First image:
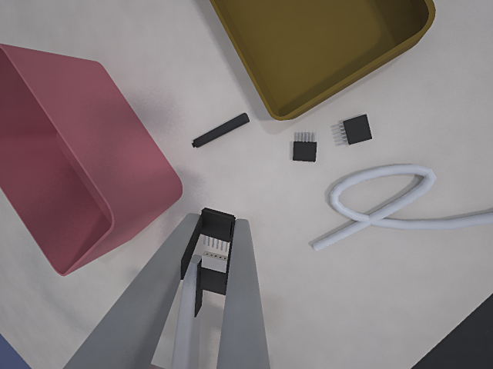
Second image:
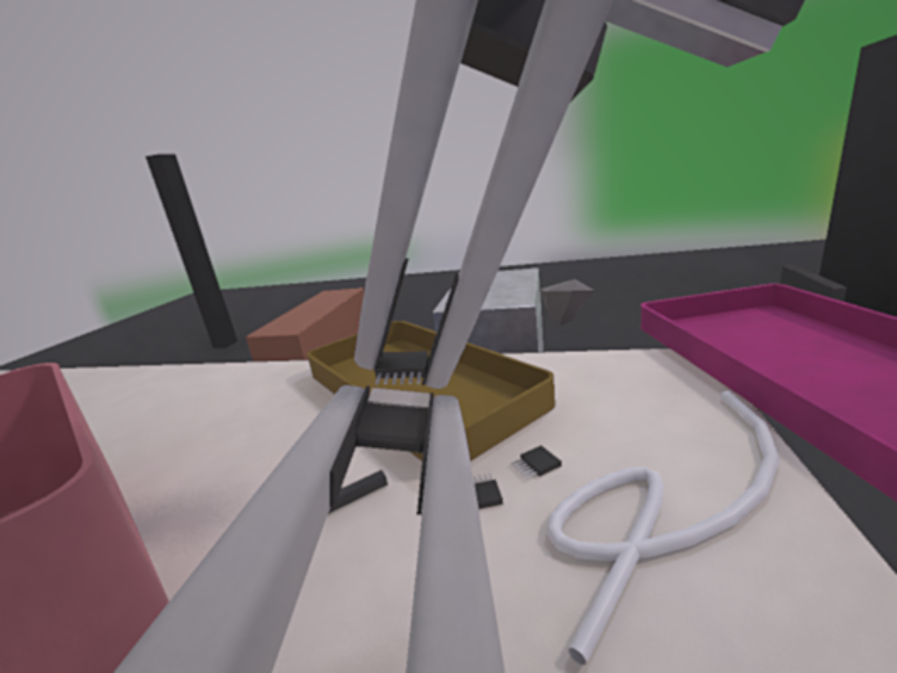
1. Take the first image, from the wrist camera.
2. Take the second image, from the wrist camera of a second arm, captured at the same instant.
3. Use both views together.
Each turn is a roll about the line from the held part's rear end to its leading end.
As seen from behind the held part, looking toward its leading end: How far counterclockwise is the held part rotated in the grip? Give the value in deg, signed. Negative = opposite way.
-19
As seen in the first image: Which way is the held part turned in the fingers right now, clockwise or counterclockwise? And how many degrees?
clockwise, 19 deg
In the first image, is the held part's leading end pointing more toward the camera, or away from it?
away
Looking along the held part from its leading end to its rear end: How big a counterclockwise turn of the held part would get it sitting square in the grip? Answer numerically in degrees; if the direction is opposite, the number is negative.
-19
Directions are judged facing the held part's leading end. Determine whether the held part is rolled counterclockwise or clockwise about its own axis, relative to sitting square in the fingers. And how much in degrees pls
counterclockwise, 19 deg
